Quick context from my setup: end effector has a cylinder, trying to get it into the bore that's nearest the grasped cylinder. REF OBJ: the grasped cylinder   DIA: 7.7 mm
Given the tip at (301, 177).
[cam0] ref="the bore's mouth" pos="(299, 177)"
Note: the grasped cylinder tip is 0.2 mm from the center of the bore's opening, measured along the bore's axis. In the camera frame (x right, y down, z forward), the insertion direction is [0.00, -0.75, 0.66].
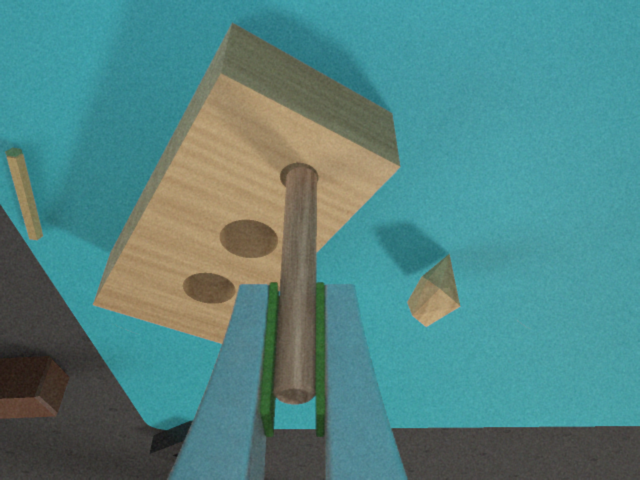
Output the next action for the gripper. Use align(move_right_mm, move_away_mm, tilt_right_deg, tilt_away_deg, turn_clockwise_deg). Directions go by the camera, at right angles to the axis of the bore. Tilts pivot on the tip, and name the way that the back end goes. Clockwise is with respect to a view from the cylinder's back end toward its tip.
align(-0.7, 0.3, 0, 0, 0)
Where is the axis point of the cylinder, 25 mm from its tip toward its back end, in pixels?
(299, 253)
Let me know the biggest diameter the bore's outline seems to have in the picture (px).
39
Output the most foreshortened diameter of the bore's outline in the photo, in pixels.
29
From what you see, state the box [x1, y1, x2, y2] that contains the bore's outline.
[279, 162, 318, 191]
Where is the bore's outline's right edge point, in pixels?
(318, 178)
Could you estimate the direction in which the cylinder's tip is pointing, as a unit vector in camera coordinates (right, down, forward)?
[0.00, -0.75, 0.66]
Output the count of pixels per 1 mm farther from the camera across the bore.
3.0
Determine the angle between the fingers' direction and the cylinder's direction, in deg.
0
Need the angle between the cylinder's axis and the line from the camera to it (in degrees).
42
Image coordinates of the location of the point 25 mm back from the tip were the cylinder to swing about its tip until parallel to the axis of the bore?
(299, 253)
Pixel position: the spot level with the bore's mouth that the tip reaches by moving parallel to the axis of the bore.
(301, 176)
